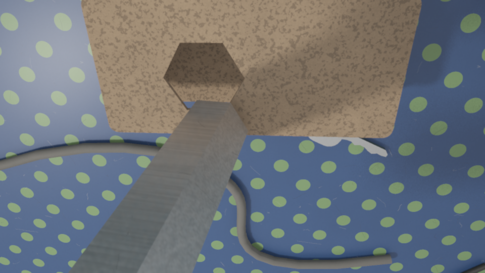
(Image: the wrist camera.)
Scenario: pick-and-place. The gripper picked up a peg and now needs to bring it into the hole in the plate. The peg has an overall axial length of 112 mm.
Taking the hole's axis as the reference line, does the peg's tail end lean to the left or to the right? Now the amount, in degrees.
Left, 7.6°
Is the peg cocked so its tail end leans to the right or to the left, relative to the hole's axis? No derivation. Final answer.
Left
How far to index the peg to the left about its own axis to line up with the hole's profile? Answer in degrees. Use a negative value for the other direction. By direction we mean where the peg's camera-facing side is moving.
0.0
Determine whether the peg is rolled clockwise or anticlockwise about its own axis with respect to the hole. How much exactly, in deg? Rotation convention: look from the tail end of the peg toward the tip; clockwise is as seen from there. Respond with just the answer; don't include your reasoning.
0.0°
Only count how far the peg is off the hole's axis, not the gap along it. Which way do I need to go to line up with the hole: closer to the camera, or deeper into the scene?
Closer to the camera.
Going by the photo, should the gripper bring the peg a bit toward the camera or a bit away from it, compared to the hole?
A bit toward the camera, 21 mm.
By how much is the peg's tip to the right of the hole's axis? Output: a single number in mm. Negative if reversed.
12
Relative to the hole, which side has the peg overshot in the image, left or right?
Right
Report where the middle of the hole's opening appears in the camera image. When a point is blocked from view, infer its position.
[203, 78]
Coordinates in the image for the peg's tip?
[215, 126]
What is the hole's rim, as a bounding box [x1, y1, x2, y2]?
[165, 42, 242, 110]
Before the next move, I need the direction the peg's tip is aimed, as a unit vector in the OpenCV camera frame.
[0.21, -0.50, 0.84]
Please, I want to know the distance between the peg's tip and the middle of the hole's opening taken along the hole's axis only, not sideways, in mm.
2 mm
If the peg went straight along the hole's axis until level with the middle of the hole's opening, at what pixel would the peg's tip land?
[216, 124]
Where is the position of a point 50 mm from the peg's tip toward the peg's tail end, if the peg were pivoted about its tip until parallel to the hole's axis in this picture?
[197, 195]
